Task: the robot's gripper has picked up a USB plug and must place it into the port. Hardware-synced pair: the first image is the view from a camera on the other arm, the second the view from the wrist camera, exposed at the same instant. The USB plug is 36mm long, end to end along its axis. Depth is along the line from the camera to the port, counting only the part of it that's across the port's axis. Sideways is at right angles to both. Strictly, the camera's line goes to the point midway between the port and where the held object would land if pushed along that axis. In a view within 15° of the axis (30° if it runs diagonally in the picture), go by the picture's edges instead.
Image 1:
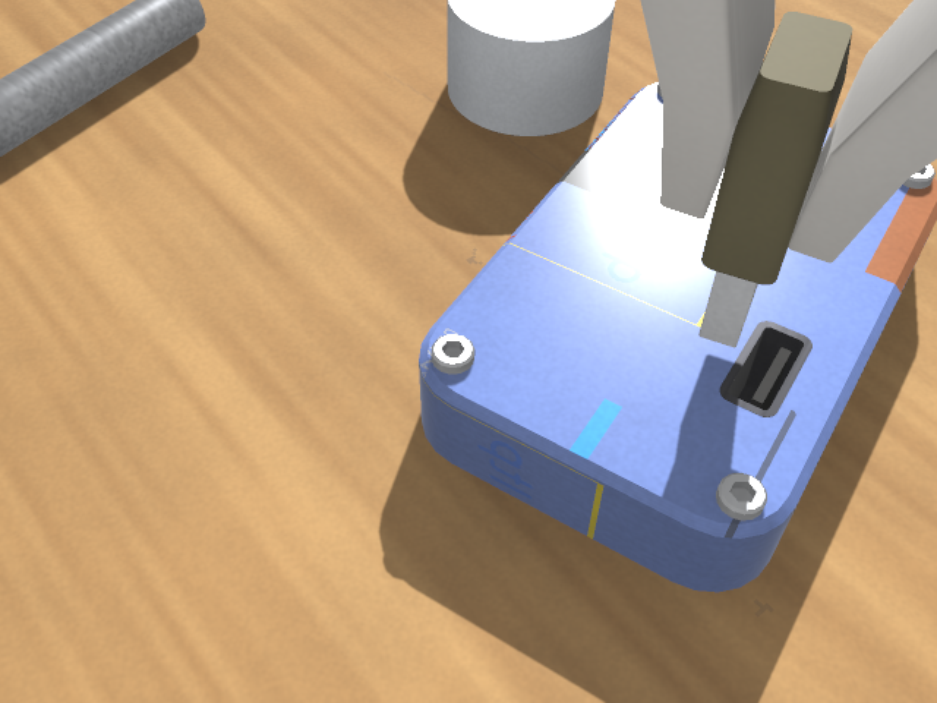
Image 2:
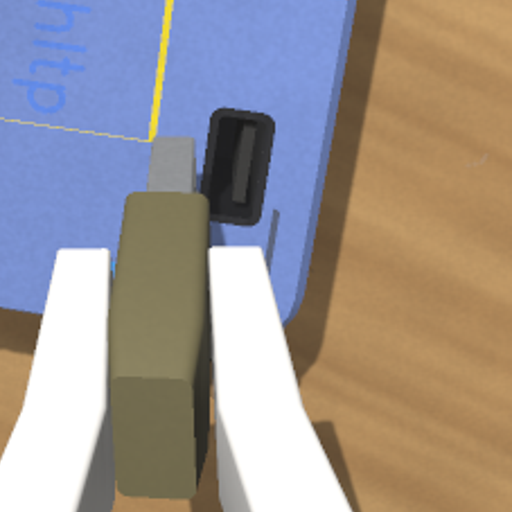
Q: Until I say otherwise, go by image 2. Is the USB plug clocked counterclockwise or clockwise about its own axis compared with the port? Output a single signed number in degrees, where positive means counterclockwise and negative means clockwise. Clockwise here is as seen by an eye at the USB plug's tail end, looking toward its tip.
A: 9
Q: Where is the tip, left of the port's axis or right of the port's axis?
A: left
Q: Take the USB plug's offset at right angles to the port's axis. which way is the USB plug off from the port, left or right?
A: left
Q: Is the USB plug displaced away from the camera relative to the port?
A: No
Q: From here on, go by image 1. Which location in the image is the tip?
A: [729, 308]
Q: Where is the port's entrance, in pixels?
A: [766, 367]
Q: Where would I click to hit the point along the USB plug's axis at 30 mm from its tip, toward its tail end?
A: [791, 102]
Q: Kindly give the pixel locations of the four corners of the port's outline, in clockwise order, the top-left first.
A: [766, 325], [805, 342], [767, 412], [726, 393]
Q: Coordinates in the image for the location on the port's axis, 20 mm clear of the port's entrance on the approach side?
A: [809, 250]
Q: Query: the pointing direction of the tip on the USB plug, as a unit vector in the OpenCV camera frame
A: [0.00, 0.64, 0.77]
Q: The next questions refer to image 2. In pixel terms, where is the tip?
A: [175, 184]
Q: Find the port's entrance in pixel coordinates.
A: [235, 167]
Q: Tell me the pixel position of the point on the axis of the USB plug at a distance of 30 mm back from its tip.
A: [158, 385]
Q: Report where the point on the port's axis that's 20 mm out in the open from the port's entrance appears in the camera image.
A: [235, 282]
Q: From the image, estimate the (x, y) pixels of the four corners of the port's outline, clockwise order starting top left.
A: [220, 114], [267, 121], [251, 219], [205, 212]
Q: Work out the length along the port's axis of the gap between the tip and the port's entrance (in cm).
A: 0.6 cm
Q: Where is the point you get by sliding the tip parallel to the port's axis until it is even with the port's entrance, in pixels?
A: [178, 153]
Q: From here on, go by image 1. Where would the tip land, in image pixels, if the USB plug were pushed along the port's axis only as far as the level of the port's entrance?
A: [719, 341]
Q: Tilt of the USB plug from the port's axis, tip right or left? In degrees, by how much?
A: 0 degrees
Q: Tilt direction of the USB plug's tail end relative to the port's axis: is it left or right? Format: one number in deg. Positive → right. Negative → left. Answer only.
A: 0
